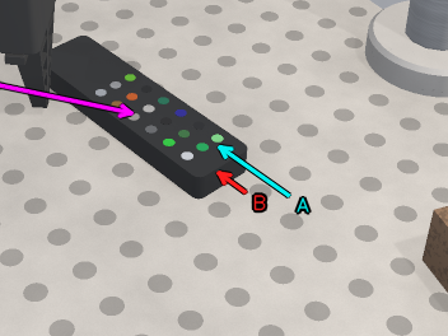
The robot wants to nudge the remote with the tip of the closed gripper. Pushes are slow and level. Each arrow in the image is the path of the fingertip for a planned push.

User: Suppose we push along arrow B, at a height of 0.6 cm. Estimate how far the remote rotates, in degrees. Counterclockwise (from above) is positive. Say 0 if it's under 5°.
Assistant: 0
